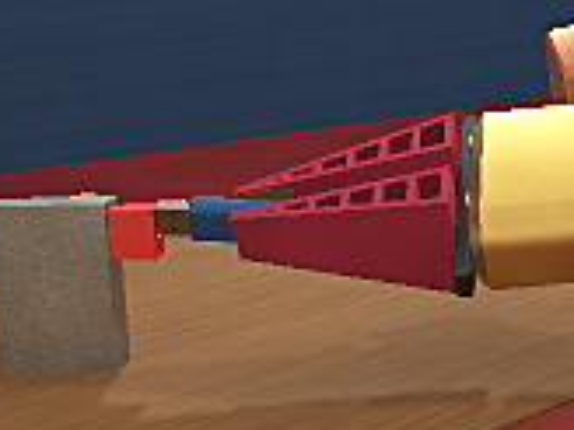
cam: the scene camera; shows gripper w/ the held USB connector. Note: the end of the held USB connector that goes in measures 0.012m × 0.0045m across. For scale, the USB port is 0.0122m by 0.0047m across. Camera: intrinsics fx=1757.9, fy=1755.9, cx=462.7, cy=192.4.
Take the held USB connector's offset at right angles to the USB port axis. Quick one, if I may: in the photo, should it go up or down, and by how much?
Down, 4.8 mm
